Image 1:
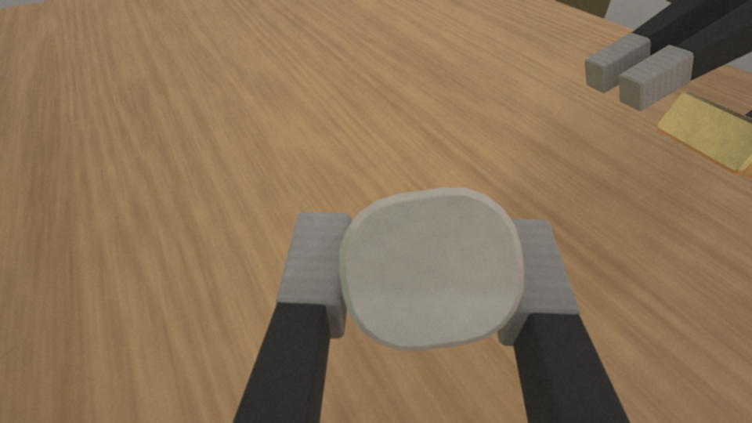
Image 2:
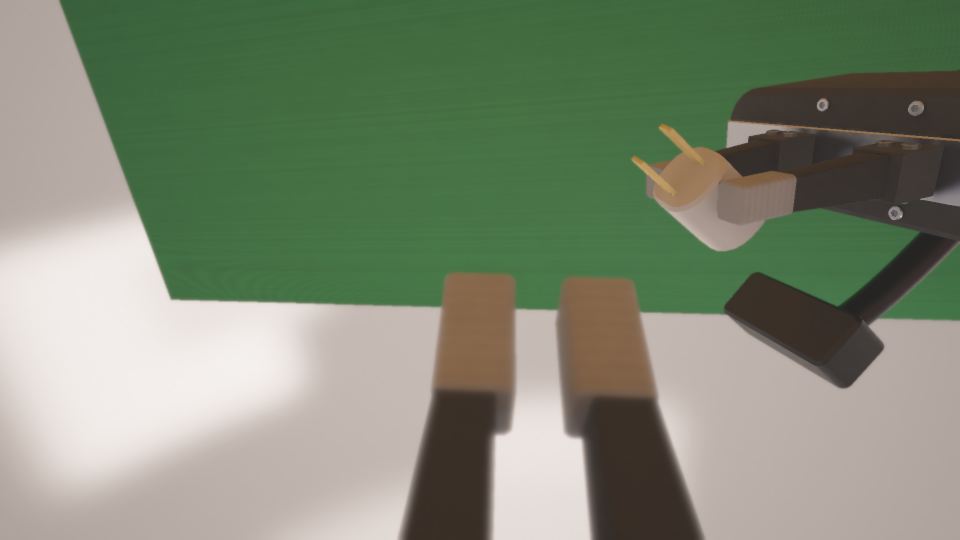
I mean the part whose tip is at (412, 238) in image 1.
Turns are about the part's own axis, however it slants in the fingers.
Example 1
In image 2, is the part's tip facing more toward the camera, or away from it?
Toward

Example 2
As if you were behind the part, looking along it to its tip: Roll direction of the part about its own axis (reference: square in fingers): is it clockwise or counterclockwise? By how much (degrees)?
Counterclockwise, 10.2°
